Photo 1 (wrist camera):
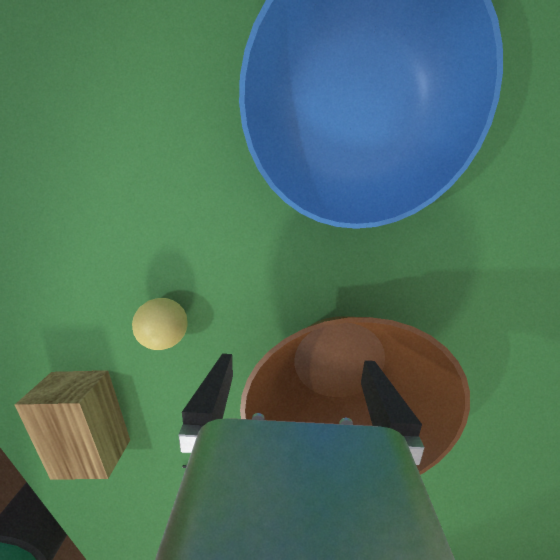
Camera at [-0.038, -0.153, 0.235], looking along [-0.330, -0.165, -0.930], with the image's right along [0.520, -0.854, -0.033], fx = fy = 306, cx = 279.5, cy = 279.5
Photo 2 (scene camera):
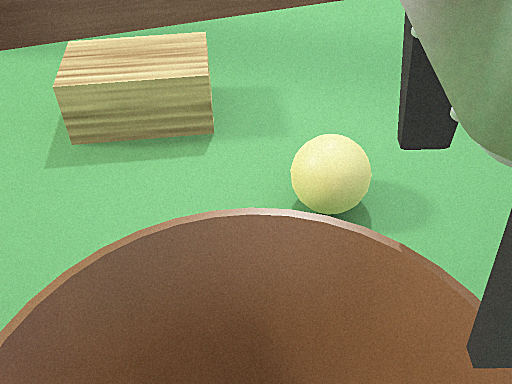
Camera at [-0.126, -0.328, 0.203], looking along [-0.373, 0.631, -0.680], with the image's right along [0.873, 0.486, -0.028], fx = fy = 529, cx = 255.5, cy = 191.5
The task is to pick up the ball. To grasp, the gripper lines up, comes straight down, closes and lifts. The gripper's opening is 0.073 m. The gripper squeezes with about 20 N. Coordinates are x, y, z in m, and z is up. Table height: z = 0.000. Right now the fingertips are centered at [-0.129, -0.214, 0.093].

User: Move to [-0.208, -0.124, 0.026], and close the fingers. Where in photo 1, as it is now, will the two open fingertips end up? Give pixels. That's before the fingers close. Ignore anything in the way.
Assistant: [103, 331] and [193, 335]

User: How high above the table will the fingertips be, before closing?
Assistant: 0.026 m

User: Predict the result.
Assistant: It's held firmly, and lifts cleanly.
